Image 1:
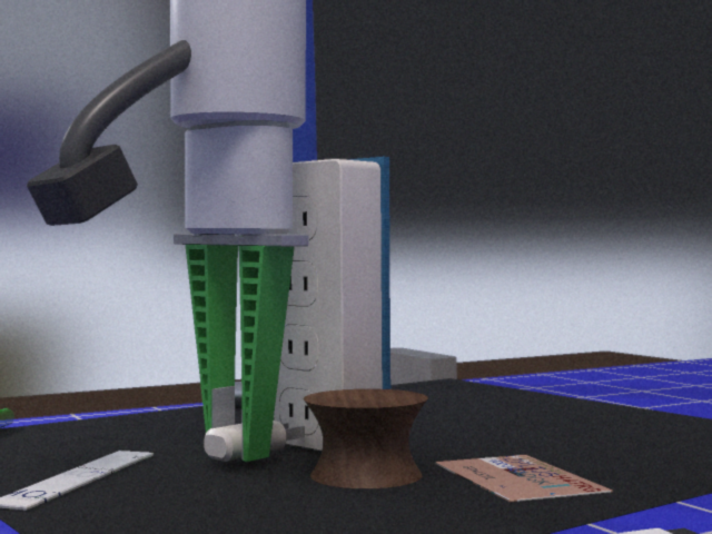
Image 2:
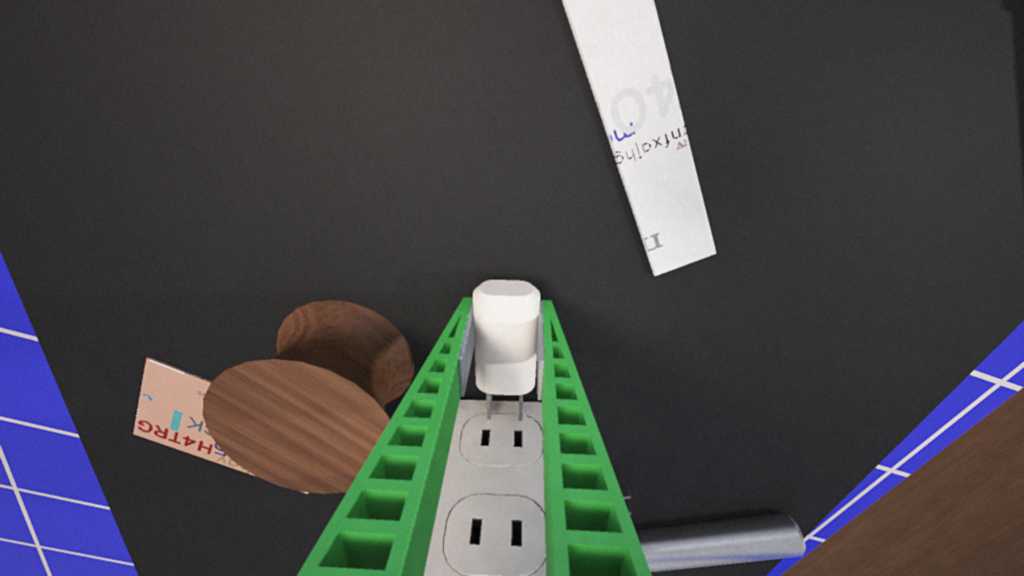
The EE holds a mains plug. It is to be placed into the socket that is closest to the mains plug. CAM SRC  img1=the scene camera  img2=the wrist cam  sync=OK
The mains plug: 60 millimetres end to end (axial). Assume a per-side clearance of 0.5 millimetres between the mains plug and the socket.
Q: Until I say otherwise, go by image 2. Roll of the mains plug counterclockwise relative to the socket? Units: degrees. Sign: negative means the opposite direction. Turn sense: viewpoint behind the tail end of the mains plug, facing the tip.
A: -1
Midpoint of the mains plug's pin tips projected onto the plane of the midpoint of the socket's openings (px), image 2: (505, 417)

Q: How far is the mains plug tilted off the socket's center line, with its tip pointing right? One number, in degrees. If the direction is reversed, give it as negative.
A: 0
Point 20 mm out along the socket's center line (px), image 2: (502, 400)
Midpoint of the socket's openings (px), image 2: (501, 438)
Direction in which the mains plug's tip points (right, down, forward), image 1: [0.68, -0.03, 0.73]
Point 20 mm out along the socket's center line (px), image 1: (273, 415)

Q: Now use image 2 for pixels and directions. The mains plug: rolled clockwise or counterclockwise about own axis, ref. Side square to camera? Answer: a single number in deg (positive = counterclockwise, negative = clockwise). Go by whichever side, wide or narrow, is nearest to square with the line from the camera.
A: -3
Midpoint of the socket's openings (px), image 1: (298, 411)

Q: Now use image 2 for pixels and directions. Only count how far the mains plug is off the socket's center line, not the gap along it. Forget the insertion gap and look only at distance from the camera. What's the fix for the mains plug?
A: Move it toward the camera.

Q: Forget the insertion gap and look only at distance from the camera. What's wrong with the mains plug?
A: Too far from the camera.
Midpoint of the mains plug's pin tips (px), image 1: (296, 429)
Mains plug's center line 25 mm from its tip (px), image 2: (505, 367)
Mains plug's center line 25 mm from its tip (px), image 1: (263, 436)
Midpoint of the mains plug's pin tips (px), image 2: (505, 415)
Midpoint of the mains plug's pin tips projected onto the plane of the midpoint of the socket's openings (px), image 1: (297, 429)
